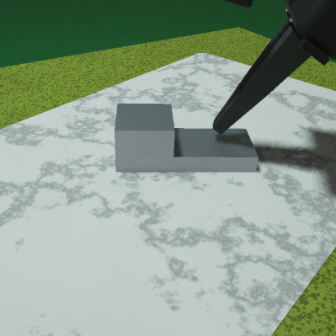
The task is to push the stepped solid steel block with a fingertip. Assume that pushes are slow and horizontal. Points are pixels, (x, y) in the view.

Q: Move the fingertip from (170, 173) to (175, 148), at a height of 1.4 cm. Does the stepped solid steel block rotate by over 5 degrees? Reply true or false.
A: true
